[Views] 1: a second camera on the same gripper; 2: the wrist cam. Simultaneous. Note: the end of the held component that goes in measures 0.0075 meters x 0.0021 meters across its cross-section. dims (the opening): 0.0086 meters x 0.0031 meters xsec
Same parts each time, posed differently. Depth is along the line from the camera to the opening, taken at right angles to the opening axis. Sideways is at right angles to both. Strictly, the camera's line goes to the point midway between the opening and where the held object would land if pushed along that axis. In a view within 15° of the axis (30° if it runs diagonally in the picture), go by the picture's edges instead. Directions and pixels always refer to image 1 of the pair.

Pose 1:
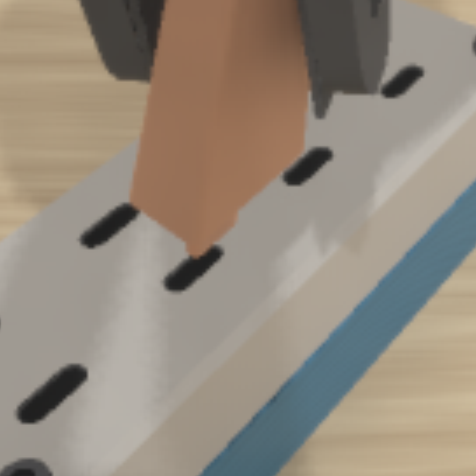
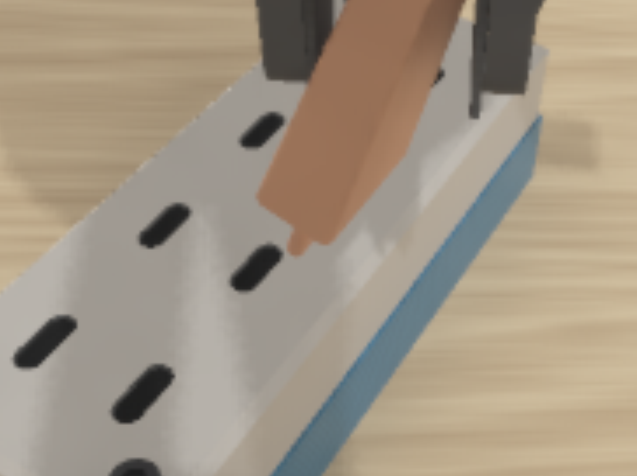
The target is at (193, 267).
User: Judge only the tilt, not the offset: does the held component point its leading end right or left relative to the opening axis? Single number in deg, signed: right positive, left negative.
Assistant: -11

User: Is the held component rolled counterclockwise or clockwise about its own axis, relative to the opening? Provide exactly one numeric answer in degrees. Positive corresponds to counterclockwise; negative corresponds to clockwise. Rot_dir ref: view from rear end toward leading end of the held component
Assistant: 1

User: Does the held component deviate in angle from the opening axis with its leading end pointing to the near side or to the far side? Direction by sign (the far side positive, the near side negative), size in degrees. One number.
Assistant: 12

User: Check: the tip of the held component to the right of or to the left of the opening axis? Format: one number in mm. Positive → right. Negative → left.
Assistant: 3
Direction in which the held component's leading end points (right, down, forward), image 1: [-0.28, 0.63, 0.72]
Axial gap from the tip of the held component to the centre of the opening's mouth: 16 mm

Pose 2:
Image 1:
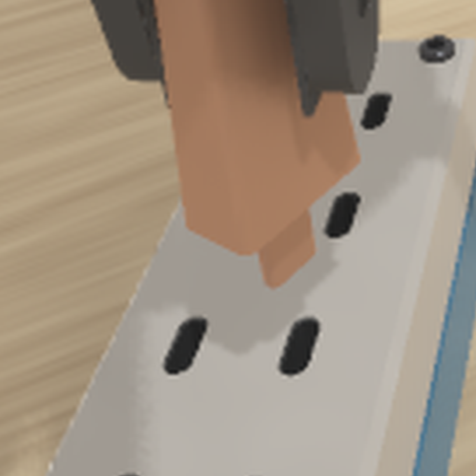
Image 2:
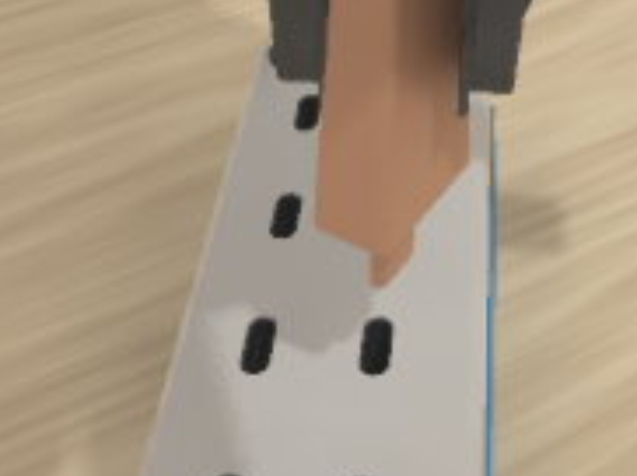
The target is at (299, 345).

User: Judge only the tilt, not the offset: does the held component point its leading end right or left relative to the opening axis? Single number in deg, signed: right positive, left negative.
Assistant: -5

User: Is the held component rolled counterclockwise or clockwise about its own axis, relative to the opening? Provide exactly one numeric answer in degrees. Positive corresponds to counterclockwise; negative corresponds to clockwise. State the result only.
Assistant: -27

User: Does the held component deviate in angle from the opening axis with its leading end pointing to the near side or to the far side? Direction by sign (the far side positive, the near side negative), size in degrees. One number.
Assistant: 3

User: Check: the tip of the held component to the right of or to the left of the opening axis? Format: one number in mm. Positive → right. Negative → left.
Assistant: 2
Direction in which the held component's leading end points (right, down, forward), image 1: [0.00, 0.76, 0.65]
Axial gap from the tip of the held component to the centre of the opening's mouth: 16 mm

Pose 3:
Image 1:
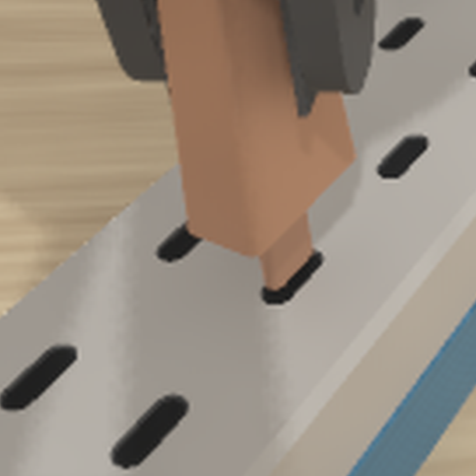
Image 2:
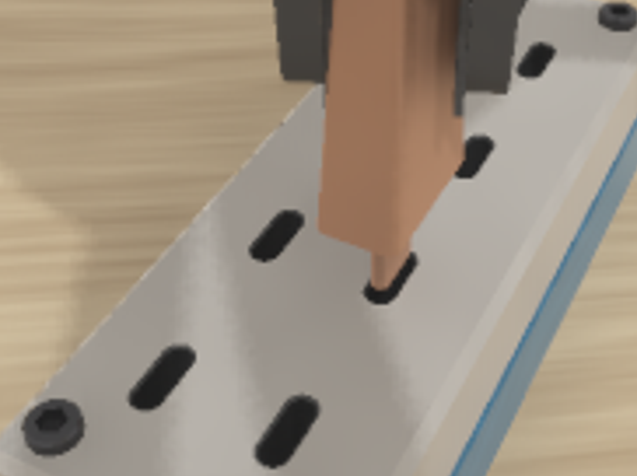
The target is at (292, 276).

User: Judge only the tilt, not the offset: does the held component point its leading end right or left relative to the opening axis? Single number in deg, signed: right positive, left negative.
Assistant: 0

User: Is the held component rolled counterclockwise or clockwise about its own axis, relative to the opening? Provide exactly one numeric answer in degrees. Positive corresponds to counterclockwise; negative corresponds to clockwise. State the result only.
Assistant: 0

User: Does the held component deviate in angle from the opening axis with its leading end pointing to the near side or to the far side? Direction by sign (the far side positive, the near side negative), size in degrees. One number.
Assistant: 0

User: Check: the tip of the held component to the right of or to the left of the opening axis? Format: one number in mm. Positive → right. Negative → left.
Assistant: 0
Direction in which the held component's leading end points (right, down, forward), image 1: [0.00, 0.76, 0.65]
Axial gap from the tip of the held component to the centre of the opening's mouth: 1 mm
